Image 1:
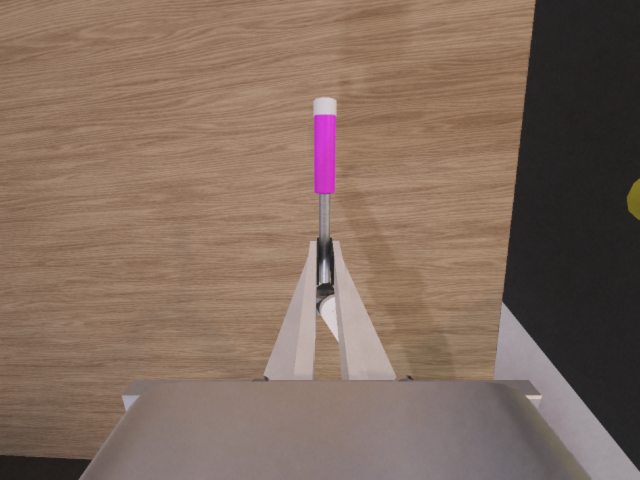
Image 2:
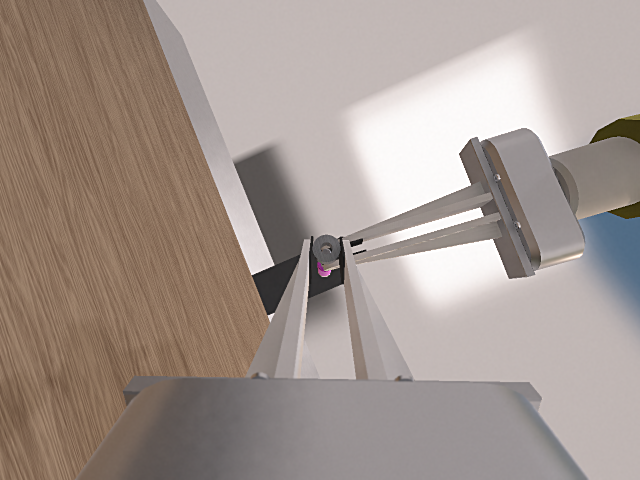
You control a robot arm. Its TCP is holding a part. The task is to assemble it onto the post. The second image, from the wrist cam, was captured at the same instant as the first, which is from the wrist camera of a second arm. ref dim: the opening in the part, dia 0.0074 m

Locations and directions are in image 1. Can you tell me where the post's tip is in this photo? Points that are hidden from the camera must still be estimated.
[324, 281]

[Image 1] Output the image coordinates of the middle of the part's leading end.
[324, 293]

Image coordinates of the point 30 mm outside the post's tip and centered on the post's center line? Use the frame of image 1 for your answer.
[324, 324]

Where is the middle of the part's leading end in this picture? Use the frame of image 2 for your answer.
[326, 251]

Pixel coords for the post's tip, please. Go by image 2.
[326, 253]

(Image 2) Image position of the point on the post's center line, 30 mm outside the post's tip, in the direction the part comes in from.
[326, 245]

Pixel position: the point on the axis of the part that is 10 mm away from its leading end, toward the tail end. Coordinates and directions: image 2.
[326, 248]

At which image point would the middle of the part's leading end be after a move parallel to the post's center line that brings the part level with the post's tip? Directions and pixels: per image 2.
[326, 253]

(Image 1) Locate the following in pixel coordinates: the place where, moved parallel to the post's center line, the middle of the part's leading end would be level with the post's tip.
[324, 281]

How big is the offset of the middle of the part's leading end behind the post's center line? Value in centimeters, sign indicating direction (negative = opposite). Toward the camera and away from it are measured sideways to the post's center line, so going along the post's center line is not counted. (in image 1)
0.00

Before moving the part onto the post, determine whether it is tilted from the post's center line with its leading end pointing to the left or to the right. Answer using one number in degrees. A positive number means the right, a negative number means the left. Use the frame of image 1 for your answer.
0
